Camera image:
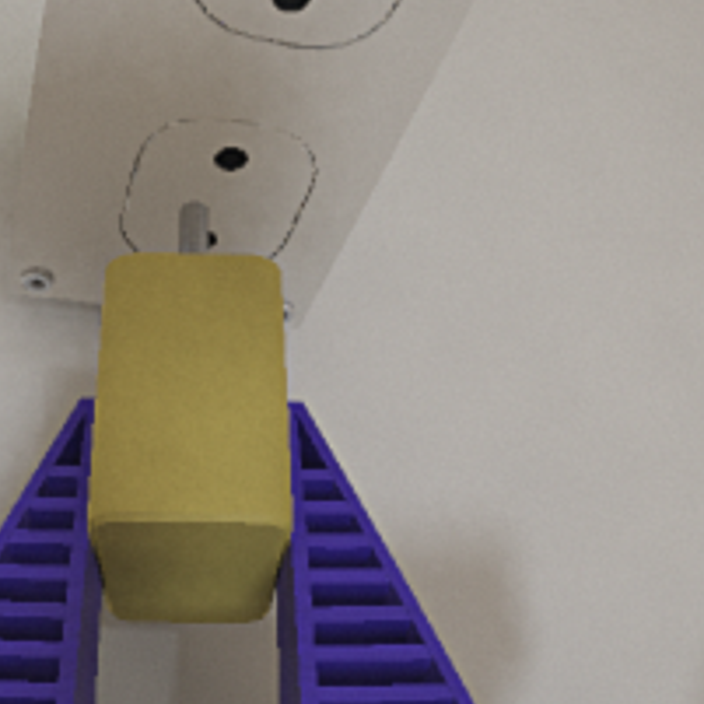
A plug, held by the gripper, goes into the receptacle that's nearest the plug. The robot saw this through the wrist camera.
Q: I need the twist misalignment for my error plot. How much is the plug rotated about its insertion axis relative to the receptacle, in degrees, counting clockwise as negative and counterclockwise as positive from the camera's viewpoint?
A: 12.8°

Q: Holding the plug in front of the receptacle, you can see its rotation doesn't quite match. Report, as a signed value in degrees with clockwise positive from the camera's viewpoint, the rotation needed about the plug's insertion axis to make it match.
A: +12.8 degrees

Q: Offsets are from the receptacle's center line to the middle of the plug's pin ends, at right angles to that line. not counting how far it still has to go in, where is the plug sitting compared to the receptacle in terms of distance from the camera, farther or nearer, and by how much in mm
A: farther, 2 mm

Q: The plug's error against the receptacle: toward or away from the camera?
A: Away

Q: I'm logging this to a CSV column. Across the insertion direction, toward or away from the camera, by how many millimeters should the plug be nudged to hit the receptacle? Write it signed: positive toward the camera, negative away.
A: 2

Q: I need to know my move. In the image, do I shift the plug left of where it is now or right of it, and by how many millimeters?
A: Right of it, 4 mm

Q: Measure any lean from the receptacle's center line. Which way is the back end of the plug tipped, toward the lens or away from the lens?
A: Away from the lens

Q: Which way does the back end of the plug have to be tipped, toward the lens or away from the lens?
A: Toward the lens
